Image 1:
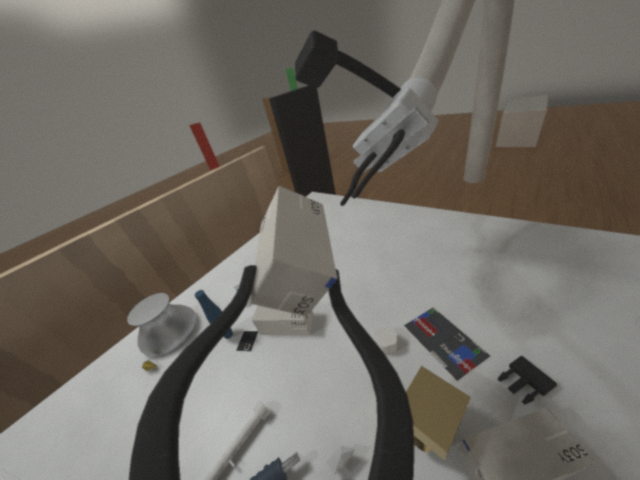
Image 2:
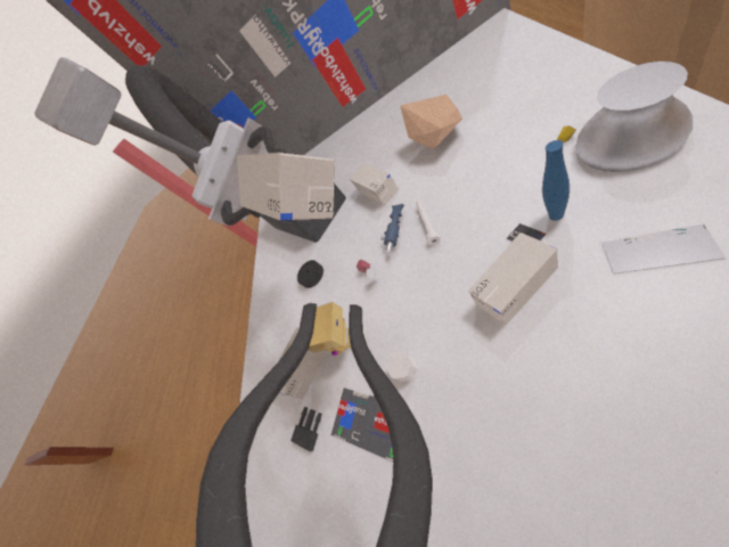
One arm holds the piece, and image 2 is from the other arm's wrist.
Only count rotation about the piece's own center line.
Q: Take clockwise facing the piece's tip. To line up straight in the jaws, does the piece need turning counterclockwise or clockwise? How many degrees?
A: 23.7 deg clockwise
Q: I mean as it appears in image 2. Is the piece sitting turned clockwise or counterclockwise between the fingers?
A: Counterclockwise
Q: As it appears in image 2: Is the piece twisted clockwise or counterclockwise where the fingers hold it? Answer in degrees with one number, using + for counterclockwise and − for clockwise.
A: 23.7
